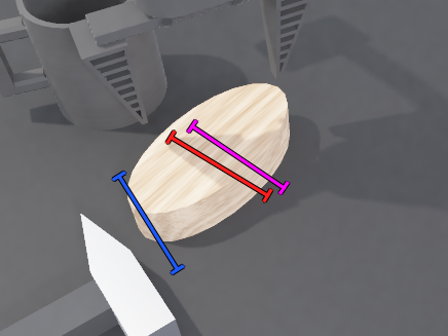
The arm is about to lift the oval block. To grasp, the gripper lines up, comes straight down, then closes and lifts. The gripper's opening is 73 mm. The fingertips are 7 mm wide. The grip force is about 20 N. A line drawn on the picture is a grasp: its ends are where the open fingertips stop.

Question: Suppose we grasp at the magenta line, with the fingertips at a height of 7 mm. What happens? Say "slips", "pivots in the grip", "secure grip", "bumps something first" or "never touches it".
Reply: secure grip
